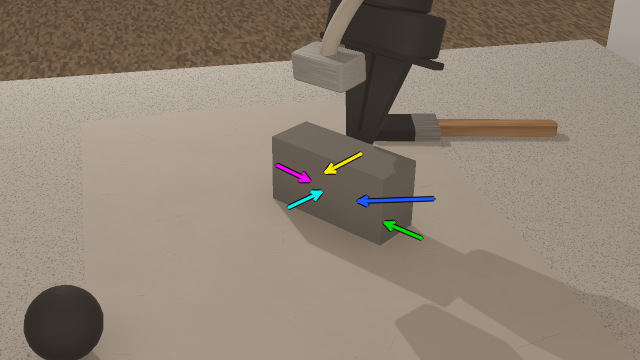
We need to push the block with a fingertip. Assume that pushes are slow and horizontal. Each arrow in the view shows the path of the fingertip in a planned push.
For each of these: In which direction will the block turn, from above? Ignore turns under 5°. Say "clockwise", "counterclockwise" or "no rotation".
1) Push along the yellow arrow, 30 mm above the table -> counterclockwise
